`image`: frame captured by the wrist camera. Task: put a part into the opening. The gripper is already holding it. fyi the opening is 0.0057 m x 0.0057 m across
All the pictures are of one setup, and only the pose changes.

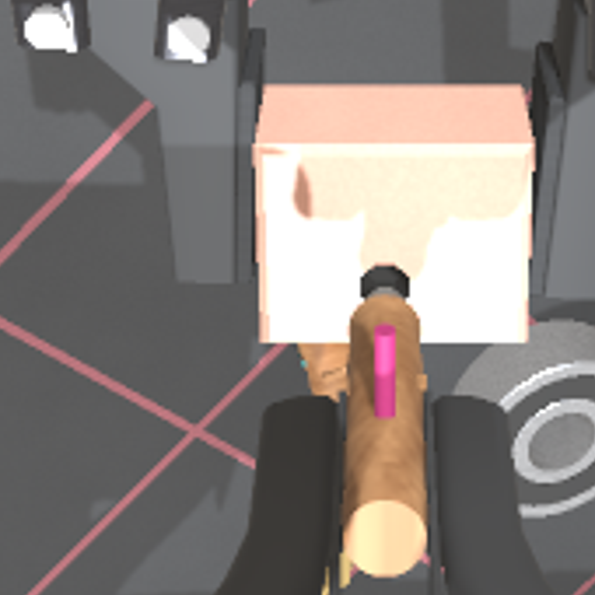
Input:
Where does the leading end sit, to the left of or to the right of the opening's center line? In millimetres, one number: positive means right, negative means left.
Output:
0.0
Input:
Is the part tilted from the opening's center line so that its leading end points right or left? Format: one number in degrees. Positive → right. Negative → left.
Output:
0
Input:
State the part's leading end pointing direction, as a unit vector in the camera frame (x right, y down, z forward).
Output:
[0.00, -0.34, 0.94]
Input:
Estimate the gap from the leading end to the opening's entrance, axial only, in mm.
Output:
3.1 mm

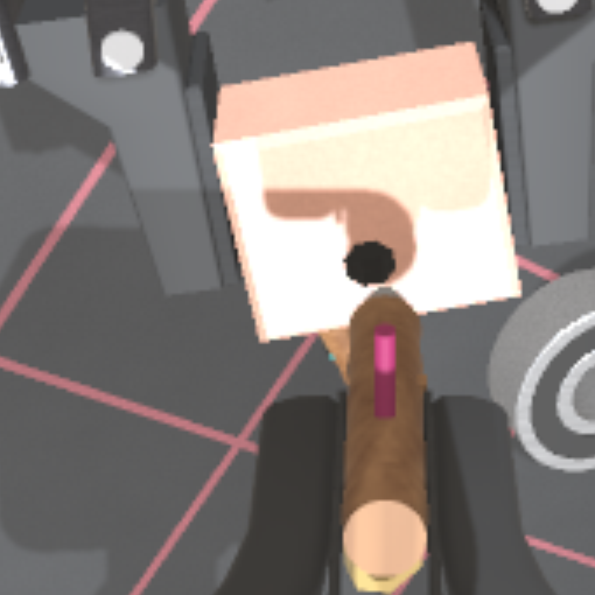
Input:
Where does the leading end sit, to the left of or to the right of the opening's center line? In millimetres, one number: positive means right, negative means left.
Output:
1.4
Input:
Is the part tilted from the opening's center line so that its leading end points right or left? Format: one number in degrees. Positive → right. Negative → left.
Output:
3
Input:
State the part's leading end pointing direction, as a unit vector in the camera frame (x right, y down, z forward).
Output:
[0.00, -0.34, 0.94]
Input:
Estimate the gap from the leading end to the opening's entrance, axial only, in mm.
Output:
3.7 mm

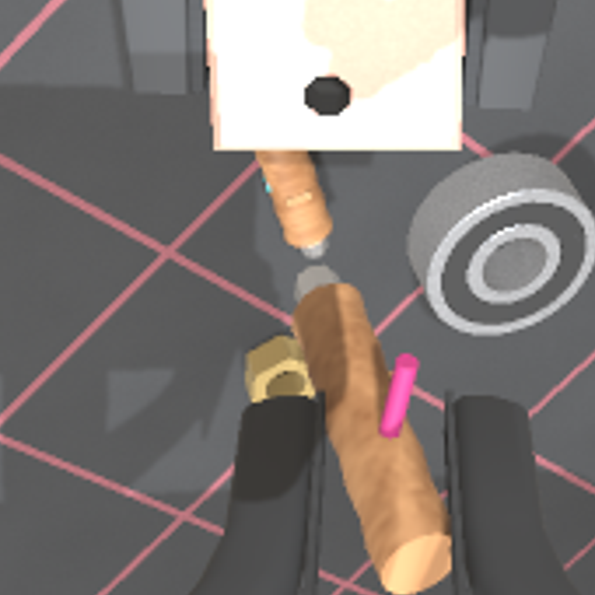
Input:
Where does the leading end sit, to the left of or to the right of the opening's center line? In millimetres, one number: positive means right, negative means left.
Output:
0.0
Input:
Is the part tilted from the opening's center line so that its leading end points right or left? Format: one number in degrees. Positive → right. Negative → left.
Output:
-19
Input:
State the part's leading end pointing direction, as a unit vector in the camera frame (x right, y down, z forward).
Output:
[-0.31, -0.53, 0.79]
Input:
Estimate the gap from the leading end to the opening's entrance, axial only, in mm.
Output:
23.9 mm

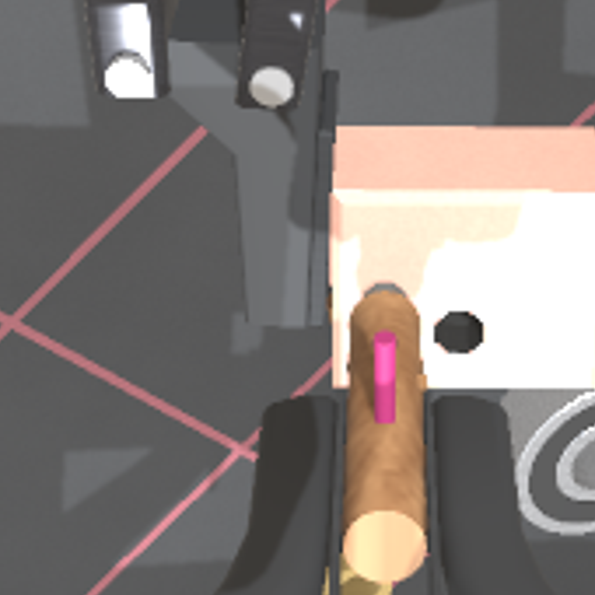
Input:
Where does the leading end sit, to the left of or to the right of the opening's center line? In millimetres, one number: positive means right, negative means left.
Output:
-8.3
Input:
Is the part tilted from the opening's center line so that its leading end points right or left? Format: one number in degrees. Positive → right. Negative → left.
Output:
0
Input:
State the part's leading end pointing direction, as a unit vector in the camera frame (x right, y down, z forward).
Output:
[0.00, -0.39, 0.92]
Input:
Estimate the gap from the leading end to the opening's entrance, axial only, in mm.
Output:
0.2 mm

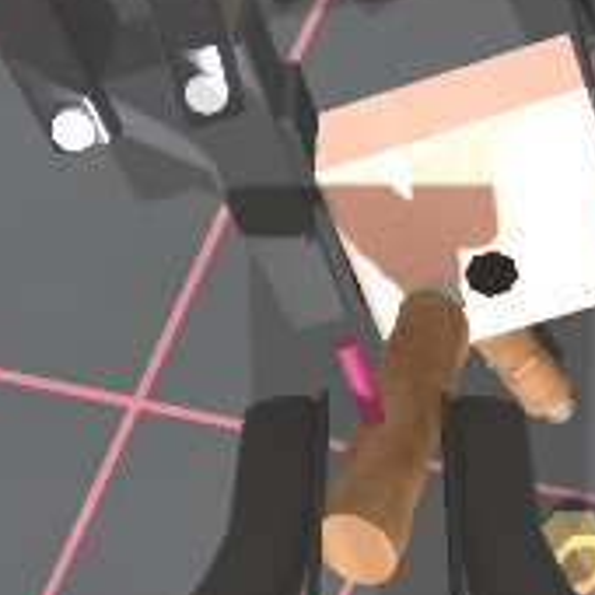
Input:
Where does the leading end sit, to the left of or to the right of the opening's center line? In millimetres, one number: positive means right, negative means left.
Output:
-5.5
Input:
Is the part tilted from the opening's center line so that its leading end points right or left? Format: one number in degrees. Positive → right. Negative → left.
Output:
16
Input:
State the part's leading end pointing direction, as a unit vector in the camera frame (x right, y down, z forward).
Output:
[0.26, -0.42, 0.87]
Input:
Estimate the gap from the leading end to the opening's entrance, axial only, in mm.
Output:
0.7 mm
